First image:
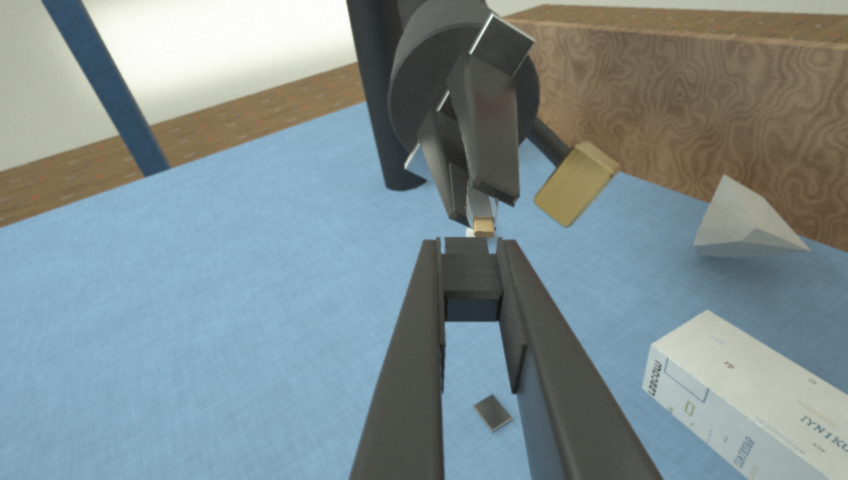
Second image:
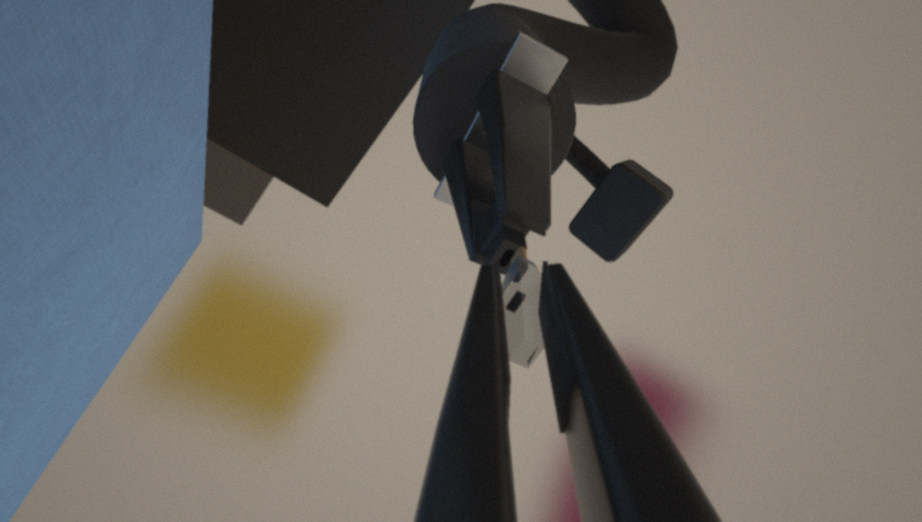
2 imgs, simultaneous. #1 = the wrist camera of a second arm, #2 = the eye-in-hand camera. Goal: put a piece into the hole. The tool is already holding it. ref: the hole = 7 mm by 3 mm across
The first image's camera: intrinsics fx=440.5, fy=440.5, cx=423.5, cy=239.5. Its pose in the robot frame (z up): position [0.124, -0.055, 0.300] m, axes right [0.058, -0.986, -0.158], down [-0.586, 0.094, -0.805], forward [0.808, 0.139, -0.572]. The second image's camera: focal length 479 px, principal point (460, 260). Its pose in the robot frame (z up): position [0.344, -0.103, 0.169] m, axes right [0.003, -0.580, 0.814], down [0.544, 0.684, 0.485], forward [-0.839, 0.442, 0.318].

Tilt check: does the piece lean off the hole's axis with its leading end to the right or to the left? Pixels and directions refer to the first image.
Left
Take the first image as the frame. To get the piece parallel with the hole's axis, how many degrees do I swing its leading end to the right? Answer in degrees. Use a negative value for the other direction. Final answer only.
4
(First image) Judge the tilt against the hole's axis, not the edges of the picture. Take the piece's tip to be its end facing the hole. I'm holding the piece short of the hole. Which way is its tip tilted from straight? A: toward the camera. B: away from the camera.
A
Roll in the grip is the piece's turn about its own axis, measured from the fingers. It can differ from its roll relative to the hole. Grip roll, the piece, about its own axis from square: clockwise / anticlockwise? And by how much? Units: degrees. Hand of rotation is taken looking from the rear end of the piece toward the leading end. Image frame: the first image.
29° clockwise
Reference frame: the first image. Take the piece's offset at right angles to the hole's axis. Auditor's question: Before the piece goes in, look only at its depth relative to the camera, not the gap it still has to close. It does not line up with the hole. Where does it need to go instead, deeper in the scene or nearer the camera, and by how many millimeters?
Nearer the camera, 1 mm
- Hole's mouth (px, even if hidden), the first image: (464, 247)
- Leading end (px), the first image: (484, 234)
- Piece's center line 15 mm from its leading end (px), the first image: (482, 211)
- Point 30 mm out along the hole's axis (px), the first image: (458, 192)
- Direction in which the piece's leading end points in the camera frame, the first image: [-0.09, 0.51, -0.86]
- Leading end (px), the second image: (518, 255)
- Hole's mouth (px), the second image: (506, 258)
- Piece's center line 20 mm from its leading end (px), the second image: (521, 294)
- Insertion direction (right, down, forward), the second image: [0.01, -0.59, 0.80]
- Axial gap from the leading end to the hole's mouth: 7 mm
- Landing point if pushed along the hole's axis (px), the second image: (516, 242)
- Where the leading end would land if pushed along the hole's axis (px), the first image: (486, 248)
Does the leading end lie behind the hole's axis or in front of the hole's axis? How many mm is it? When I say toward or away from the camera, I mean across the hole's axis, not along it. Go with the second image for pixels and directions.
5 mm in front
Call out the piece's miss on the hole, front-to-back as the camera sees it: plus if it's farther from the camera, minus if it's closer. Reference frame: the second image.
-5 mm
